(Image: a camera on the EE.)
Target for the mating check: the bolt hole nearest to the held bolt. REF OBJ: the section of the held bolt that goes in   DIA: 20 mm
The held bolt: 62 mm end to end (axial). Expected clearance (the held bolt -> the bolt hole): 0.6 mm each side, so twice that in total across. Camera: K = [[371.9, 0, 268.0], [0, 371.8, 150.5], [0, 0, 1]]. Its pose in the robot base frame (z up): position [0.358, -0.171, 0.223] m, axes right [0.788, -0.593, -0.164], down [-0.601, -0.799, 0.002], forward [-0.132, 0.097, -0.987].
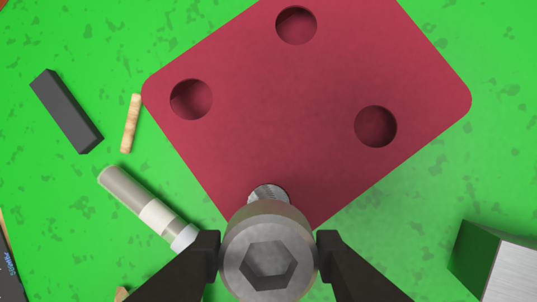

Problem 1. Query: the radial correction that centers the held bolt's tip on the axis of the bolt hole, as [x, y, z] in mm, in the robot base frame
[-0.3, -0.9, 0.1]
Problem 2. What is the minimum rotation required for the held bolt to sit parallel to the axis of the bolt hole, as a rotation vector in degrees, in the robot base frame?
[-13, 10, 3]
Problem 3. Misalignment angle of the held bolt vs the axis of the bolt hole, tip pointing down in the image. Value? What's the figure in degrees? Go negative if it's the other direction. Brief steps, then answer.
Tip at (268, 203)
50 mm back along its center line: (268, 249)
If it were straight, that would be at (268, 207)
The difference has a component of 42.5 px down in the image
At about 3.07 px/mm, that's 42.5 / 3.07 = 13.8 mm
Its tail end leans asin(13.8 / 50) = 16° that way, so its tip points up in the image
So: -16
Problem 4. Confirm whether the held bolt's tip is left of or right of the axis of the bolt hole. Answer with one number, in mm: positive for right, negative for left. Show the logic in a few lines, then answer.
Tip at (268, 203), bolt hole at (269, 205)
Gap along the axis ≈ 2.7 mm
Pushed straight in, it lands at (268, 203)
Its miss has a component of 0.7 px left
Scale that way ≈ 2.12 px/mm
Offset = 0.7 / 2.12 = 0.3 mm
So: -0.3
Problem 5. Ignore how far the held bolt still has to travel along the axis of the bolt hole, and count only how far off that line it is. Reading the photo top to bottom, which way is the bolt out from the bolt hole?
Toward the top
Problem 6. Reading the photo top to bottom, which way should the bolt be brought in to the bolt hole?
Toward the bottom
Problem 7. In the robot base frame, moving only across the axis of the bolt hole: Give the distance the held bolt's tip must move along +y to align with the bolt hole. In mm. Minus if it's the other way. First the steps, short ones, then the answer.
Move right ≈ 0.3 mm, along [0.79, -0.59, -0.16]
Move down in the image ≈ 0.9 mm, along [-0.58, -0.80, 0.12]
y: 0.3 × -0.59 + 0.9 × -0.8 = -0.9 mm
So: -0.9
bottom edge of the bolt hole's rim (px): (269, 228)
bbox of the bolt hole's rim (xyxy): [246, 183, 291, 228]
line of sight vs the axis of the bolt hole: 1 degree
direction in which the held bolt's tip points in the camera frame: [0.00, -0.16, 0.99]
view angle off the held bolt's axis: 17 degrees
